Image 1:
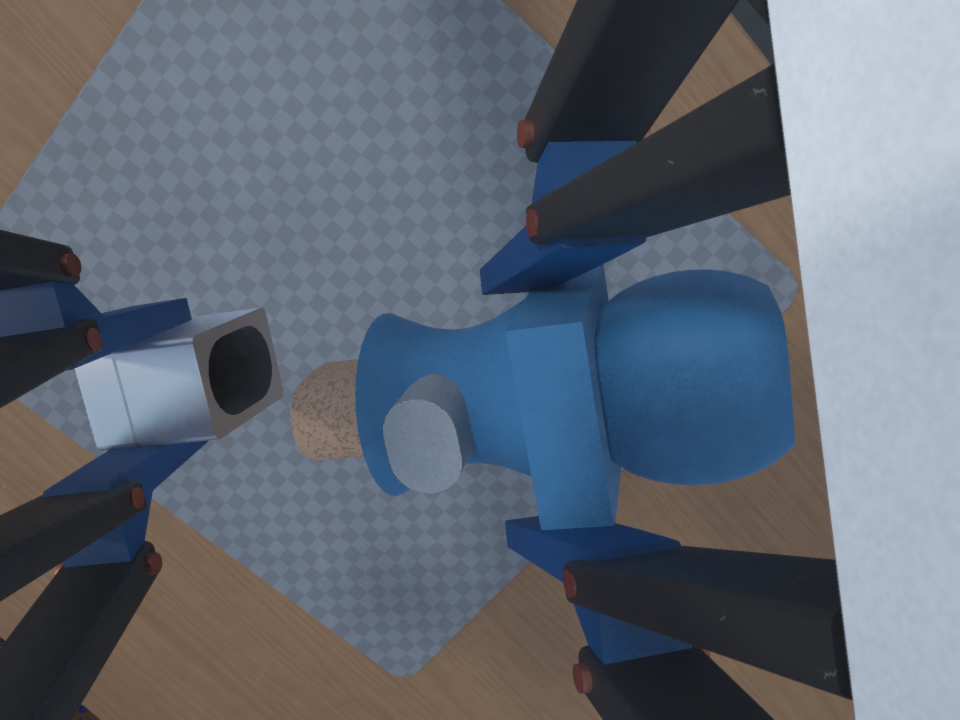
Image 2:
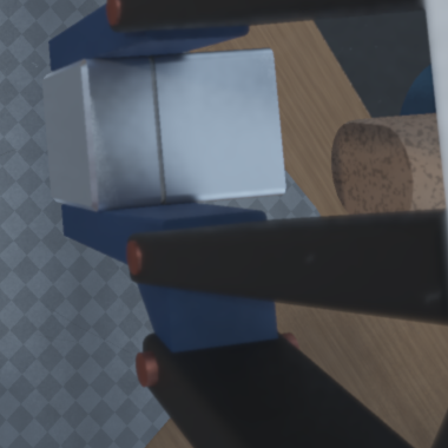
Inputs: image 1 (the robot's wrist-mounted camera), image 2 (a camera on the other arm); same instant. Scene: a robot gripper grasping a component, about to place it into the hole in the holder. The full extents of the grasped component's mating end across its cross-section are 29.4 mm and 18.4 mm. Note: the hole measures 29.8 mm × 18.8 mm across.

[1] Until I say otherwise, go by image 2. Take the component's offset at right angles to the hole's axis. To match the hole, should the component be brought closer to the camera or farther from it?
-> Farther
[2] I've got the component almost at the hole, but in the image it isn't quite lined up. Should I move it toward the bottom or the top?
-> top
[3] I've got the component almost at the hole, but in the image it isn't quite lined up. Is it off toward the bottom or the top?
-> bottom
